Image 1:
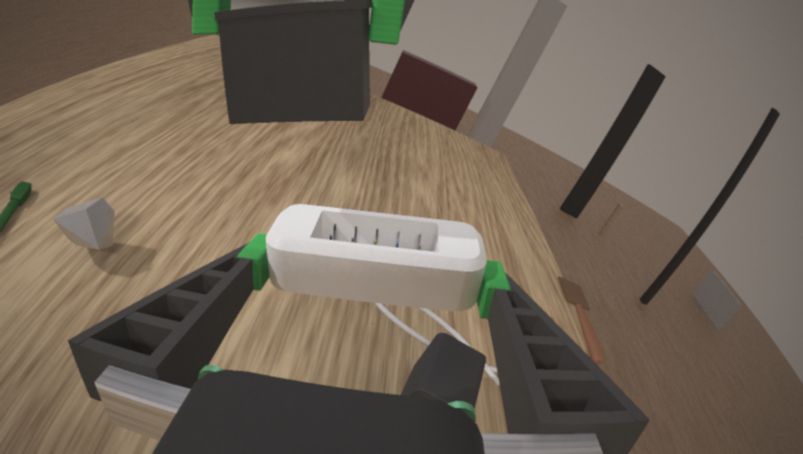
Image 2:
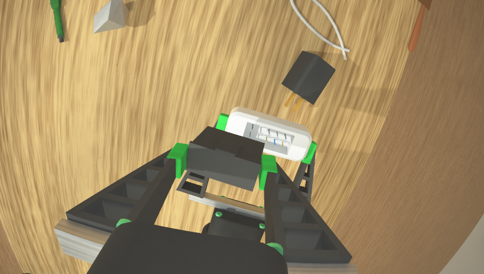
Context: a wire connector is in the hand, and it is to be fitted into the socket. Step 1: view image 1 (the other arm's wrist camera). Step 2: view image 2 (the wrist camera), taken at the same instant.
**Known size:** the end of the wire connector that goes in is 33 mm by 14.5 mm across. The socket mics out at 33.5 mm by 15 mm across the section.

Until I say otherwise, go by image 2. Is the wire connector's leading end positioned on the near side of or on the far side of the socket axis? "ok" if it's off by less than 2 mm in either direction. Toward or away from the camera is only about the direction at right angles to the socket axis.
Near side
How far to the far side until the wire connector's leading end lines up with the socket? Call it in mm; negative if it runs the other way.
5.1
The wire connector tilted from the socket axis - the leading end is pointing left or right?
Right
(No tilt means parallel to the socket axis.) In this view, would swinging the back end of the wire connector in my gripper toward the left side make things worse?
Yes
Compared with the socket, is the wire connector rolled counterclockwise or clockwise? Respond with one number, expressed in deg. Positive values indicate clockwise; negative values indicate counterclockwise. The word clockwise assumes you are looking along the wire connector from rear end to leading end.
-1
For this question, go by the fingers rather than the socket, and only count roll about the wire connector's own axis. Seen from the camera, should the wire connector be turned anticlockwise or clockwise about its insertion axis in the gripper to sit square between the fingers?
Anticlockwise
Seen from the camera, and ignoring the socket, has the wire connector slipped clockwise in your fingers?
Yes
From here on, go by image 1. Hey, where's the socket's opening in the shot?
(376, 230)
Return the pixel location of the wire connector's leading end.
(301, 114)
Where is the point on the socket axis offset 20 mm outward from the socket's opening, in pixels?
(382, 161)
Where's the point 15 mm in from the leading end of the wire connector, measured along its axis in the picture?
(297, 54)
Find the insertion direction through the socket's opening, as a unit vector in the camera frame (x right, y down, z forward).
[-0.10, 0.85, 0.51]
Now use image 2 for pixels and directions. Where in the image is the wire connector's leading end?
(233, 145)
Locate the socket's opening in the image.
(267, 138)
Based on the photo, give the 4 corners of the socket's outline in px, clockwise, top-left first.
(247, 121), (294, 135), (287, 155), (241, 141)
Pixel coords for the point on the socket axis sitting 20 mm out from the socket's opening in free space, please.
(268, 151)
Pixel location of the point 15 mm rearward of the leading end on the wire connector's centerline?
(227, 156)
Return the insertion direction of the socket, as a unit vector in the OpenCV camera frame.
[0.08, -0.36, 0.93]
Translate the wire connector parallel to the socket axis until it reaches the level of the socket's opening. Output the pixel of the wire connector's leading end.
(238, 128)
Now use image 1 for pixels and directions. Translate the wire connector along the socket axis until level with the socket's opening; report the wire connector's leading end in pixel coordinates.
(301, 218)
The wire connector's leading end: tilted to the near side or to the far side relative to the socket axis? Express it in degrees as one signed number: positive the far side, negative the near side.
-1
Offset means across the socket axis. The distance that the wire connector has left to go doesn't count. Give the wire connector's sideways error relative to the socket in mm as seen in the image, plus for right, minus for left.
-20.7 mm
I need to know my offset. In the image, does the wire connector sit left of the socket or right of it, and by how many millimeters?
Left of it, 20.7 mm
